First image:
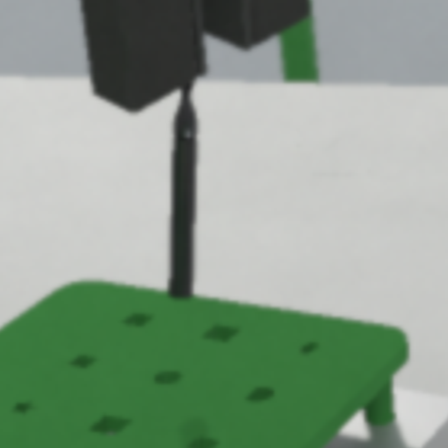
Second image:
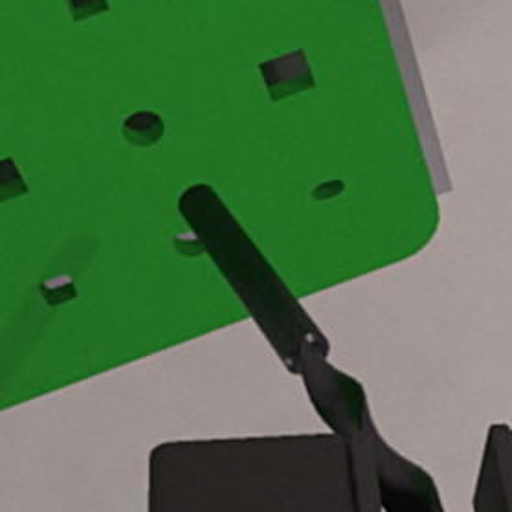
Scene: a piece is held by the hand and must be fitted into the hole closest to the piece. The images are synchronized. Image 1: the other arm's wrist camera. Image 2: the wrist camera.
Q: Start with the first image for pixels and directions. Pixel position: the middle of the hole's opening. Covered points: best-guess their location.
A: [168, 377]
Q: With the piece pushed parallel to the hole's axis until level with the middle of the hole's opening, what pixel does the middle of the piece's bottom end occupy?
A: [190, 369]
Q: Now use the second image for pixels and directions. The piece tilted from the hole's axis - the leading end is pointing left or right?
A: left
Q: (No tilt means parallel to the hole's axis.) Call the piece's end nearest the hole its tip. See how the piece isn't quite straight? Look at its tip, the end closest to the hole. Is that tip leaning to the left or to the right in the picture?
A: Left
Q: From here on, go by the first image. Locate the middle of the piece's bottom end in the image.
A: [180, 297]
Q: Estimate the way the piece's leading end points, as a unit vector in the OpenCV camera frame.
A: [-0.02, 0.99, 0.14]
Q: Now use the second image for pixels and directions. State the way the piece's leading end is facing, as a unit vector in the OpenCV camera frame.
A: [-0.42, -0.39, 0.82]
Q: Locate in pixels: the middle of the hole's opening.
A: [143, 128]
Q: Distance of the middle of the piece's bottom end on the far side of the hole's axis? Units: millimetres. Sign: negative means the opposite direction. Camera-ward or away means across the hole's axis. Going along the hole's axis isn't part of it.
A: 1
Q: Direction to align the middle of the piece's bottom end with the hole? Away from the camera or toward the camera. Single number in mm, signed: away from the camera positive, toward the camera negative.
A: -1
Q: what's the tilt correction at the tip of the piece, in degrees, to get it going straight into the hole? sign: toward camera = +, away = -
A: +2°
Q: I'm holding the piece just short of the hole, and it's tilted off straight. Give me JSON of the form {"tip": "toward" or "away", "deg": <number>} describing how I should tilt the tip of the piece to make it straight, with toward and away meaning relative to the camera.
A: {"tip": "toward", "deg": 2}
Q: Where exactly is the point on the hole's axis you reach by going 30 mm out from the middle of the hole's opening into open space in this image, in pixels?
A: [178, 328]
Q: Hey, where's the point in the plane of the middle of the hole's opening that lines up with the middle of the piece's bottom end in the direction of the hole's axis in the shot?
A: [180, 131]
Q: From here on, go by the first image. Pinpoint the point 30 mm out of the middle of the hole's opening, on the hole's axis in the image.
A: [143, 193]
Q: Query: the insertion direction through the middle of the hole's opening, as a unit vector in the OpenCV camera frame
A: [0.12, 0.94, 0.32]
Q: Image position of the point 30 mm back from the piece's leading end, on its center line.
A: [186, 99]
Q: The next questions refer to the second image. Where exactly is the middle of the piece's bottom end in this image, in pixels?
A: [195, 199]
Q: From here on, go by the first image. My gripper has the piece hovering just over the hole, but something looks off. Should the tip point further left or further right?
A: Further right.
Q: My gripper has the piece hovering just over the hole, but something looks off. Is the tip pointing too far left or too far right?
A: Too far left.
